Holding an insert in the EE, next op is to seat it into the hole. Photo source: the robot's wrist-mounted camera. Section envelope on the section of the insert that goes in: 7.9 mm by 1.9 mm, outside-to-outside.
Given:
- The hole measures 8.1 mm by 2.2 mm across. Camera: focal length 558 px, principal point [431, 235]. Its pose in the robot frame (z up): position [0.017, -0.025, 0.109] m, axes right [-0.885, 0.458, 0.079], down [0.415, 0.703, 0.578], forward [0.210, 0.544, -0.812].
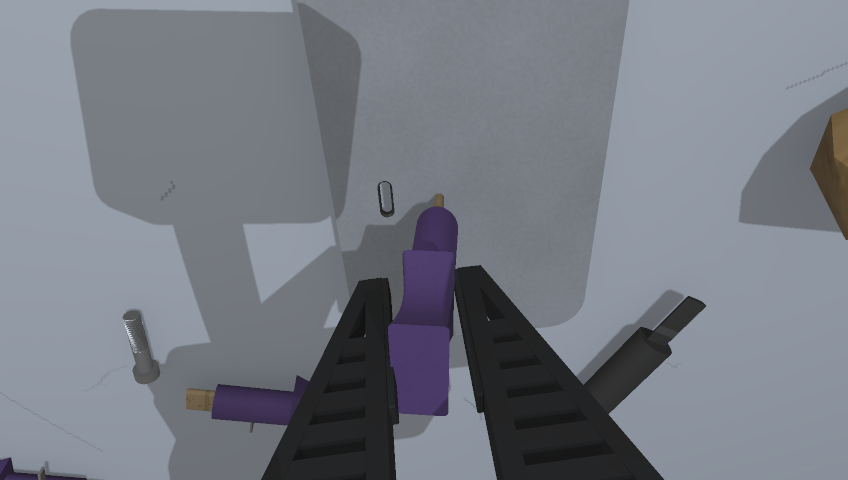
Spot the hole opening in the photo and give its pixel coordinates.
[386, 199]
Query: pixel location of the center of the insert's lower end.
[439, 208]
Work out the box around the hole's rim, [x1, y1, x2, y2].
[379, 183, 392, 215]
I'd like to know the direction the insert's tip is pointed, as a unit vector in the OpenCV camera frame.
[0.08, -0.59, 0.81]
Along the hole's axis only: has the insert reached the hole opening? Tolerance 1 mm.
Yes
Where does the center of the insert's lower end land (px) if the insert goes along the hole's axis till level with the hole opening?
[439, 207]
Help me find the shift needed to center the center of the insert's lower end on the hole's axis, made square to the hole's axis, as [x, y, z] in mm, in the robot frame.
[9.0, -7.5, 0.0]
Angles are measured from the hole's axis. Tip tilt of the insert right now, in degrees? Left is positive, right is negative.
-9.0°
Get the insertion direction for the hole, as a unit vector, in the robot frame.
[0.00, 0.00, -1.00]
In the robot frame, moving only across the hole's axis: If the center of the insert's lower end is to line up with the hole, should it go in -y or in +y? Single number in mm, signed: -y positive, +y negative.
+7.5
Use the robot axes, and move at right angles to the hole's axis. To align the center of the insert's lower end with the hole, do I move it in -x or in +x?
+x
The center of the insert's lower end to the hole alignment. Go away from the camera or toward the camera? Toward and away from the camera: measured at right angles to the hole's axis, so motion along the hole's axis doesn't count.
Toward
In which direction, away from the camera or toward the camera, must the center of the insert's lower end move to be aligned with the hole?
Toward
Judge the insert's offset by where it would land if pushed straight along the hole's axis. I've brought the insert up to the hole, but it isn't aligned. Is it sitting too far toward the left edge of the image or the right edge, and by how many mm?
The right edge, 11.2 mm
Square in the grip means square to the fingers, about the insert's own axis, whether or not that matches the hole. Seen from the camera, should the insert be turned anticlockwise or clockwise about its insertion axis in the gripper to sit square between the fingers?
Anticlockwise
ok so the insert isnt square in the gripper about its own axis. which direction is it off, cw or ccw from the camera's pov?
cw
